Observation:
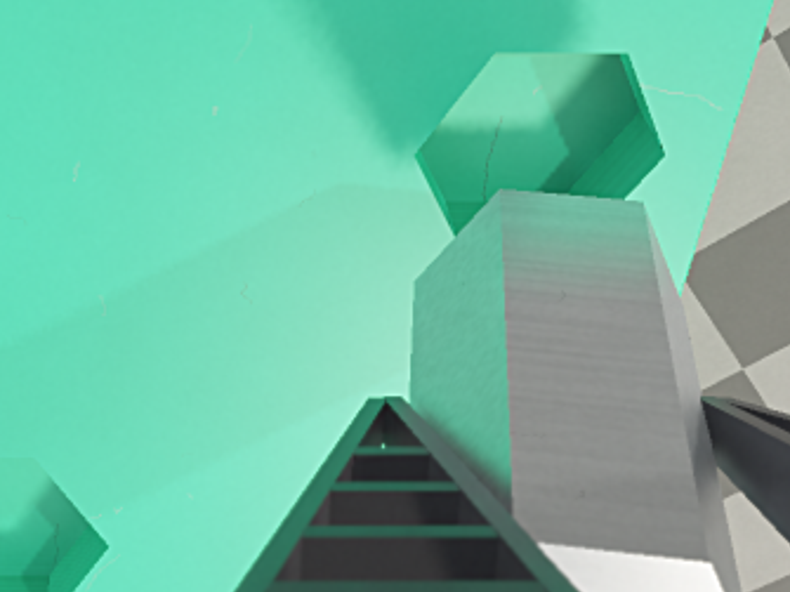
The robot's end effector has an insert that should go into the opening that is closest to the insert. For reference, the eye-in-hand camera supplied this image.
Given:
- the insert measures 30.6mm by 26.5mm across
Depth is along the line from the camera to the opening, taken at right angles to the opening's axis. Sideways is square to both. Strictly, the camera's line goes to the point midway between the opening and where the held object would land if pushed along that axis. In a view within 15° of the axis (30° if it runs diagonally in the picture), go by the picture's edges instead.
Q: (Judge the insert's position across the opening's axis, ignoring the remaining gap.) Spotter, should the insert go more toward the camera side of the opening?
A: Yes

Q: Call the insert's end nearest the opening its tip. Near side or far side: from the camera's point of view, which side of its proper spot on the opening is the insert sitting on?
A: Far side

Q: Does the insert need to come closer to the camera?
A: Yes.

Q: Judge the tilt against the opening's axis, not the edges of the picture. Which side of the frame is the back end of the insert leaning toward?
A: Left

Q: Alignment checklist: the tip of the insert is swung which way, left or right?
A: right

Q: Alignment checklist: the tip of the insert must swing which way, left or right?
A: left

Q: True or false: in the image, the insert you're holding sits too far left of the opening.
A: True

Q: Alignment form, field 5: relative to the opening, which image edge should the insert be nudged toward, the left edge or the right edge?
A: Right edge
